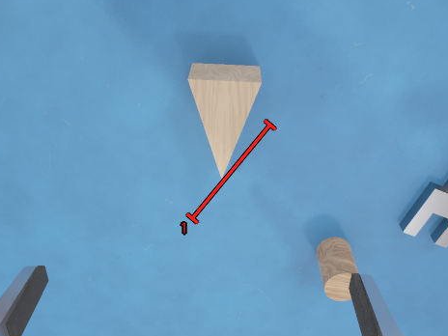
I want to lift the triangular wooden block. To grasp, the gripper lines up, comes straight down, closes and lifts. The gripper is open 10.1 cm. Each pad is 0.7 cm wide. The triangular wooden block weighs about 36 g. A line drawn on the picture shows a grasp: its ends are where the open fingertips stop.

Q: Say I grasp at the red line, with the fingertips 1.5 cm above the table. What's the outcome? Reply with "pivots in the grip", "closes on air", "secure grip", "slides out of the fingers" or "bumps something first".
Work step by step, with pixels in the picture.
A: Open fingertips: (192, 218) and (270, 124)
Way in: clear.
Between the pads: nothing. They close 0.5 cm to the side of it.
Answer: closes on air
